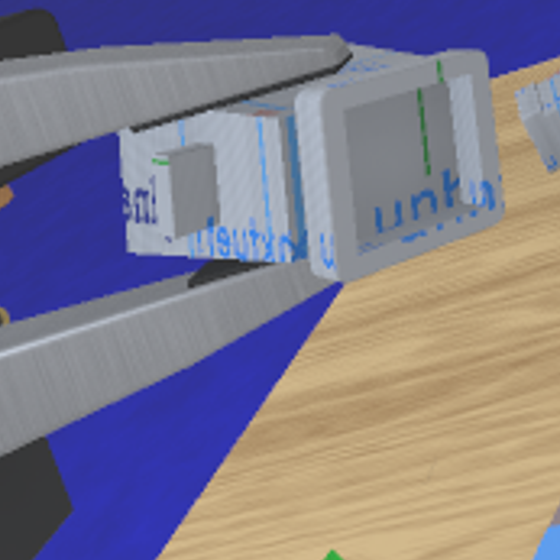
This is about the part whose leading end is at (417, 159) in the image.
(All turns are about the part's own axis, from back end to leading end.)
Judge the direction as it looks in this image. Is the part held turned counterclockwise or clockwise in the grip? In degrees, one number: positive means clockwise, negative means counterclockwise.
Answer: +14
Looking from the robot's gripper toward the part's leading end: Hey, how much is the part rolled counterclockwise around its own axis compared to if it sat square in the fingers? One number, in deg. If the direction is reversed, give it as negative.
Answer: +14
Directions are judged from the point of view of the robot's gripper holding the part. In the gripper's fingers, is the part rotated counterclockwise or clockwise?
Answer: counterclockwise
